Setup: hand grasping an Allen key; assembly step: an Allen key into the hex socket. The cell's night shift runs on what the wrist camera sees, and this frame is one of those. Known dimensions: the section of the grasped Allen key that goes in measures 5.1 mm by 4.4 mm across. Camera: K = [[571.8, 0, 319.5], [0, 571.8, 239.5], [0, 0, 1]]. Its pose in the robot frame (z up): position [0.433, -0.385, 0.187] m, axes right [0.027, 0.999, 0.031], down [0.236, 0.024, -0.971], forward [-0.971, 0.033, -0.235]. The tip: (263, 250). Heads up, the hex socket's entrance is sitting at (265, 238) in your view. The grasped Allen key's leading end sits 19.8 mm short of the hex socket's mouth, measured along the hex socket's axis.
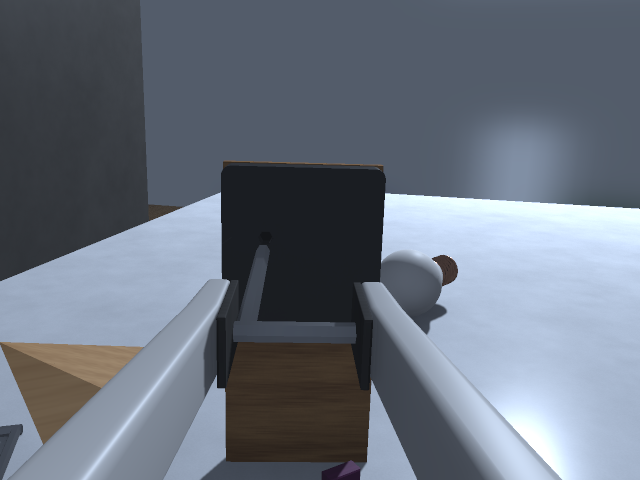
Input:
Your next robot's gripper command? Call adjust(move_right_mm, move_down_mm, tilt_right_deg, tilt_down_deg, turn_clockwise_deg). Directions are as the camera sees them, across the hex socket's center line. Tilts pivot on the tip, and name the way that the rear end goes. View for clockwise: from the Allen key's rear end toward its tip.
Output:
adjust(-0.2, 0.0, 0, 0, 0)
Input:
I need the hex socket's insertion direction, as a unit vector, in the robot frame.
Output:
[-1.00, -0.01, 0.00]
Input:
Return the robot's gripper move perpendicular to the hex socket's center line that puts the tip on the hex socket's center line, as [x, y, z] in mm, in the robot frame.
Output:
[0.0, -0.2, 0.0]
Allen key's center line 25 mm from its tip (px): (258, 269)
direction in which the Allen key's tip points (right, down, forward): [-0.04, -0.24, 0.97]
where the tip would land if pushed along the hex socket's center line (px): (266, 238)
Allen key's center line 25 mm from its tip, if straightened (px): (258, 269)
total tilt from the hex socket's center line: 0°
